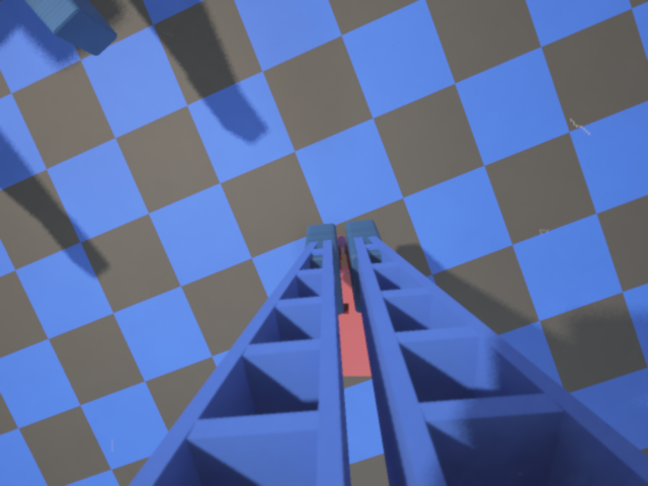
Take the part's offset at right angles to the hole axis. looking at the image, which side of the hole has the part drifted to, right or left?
left
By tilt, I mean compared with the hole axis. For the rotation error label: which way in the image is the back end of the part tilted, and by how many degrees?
Right, 3°
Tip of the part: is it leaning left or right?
Left.
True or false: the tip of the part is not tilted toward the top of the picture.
False
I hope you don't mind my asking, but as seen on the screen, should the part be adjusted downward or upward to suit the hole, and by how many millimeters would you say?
Downward, 30.8 mm
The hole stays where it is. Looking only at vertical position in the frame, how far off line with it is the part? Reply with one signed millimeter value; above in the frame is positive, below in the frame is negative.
+30.8 mm
